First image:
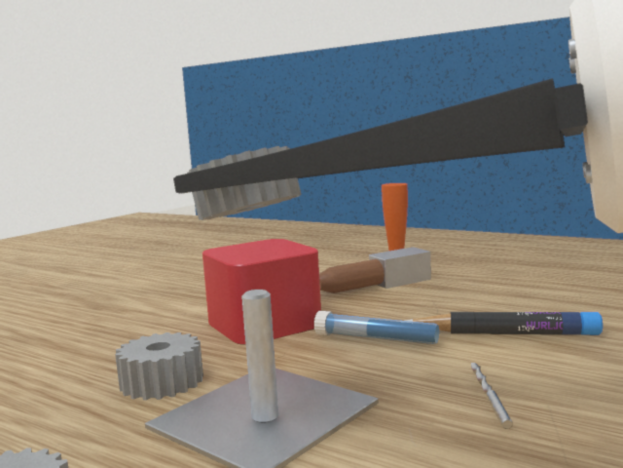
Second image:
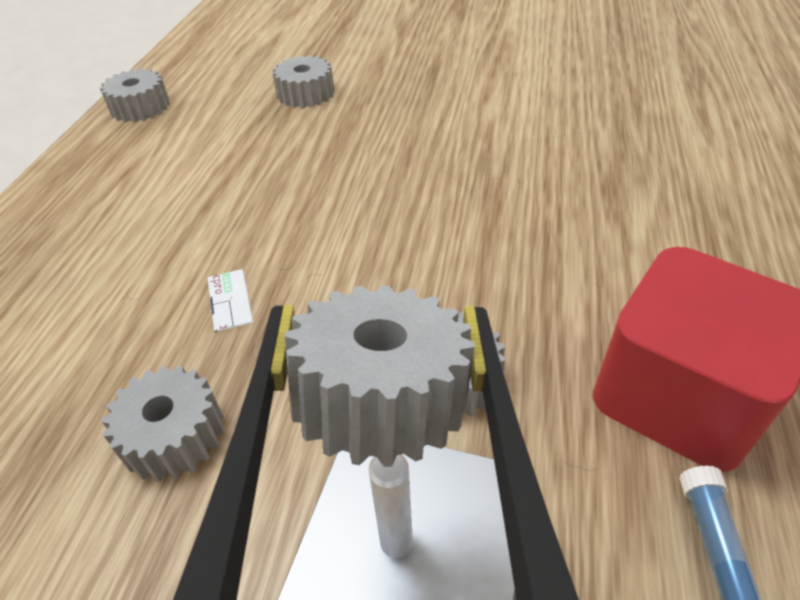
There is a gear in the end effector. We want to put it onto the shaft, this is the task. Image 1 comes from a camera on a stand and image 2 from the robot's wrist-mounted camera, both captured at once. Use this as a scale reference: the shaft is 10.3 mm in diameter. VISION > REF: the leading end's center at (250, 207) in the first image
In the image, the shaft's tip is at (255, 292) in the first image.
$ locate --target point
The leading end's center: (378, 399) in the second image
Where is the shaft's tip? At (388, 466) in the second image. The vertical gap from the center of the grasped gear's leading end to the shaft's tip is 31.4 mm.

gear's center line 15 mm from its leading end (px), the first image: (240, 166)
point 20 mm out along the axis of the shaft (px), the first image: (251, 238)
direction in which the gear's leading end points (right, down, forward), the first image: [0.25, 0.97, 0.02]
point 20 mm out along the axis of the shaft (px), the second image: (383, 424)
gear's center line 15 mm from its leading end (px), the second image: (380, 342)
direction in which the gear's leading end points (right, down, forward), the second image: [-0.04, 0.84, 0.54]
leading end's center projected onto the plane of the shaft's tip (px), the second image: (386, 469)
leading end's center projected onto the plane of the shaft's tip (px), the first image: (257, 293)
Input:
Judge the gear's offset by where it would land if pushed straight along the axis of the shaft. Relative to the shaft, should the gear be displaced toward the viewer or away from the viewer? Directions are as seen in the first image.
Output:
Away from the viewer
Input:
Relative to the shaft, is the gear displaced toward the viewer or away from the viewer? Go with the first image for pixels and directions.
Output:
Toward the viewer
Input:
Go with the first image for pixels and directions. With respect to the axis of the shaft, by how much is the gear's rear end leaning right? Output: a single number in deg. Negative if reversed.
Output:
-10
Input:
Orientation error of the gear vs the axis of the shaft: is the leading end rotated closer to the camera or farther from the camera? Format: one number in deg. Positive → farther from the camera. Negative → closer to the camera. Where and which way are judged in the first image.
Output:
-11
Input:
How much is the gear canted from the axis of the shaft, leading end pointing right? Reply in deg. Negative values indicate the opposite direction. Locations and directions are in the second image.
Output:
-6
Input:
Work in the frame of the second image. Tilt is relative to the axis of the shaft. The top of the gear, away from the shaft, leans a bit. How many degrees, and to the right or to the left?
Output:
6° to the right
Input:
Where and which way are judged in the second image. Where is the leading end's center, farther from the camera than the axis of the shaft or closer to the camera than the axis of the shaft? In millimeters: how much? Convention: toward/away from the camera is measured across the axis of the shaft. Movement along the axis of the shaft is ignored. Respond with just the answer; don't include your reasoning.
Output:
closer, 0.7 mm
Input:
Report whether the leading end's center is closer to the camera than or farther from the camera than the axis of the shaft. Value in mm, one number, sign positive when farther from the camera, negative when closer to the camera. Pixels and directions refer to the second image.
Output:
-0.7
